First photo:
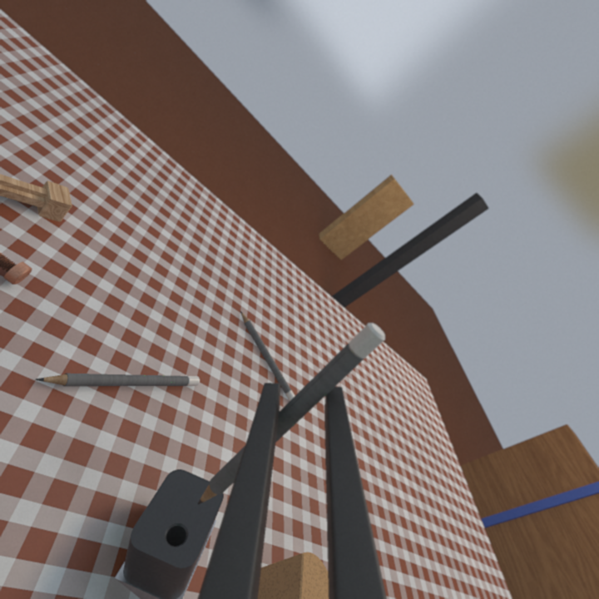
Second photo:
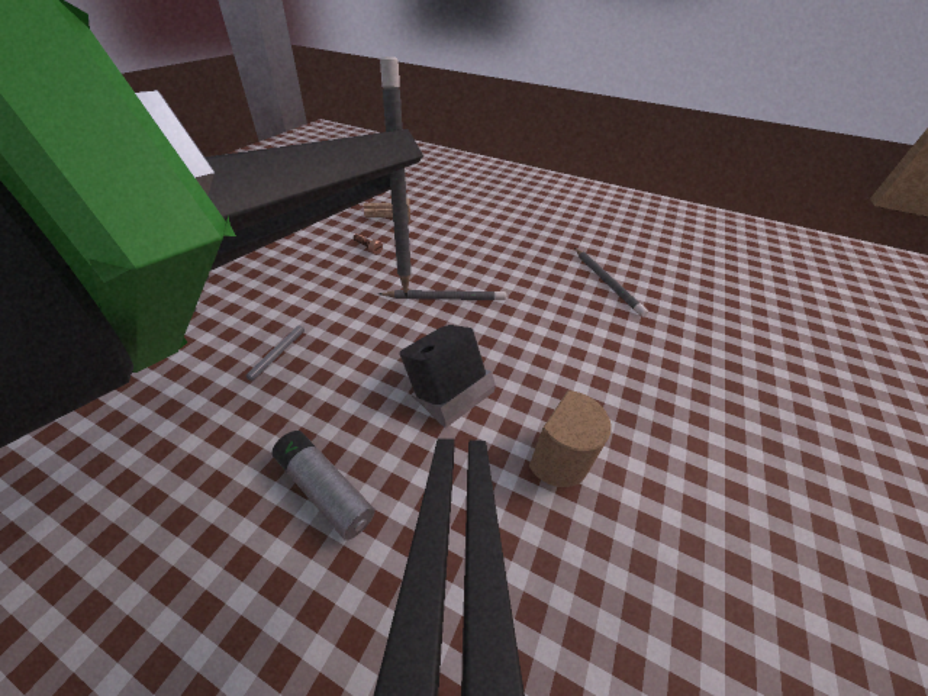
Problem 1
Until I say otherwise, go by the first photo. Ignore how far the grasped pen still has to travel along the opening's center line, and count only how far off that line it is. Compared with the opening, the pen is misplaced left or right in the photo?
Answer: Right
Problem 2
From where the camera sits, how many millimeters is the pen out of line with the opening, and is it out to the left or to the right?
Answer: 5.3 mm, to the right
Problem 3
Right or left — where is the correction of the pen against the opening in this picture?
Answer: Left
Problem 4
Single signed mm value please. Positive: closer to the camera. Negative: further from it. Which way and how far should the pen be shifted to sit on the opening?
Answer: -5.6
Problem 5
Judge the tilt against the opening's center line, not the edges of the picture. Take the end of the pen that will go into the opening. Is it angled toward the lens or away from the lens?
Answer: Toward the lens
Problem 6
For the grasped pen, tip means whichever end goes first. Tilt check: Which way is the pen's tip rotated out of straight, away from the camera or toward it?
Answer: The tip is rotated 3° toward the camera.
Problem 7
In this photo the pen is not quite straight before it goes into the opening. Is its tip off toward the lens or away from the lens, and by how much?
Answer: Toward the lens, 3°
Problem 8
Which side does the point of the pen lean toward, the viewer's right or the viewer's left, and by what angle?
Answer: The viewer's left, 20°
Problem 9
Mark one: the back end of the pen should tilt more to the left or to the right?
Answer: left
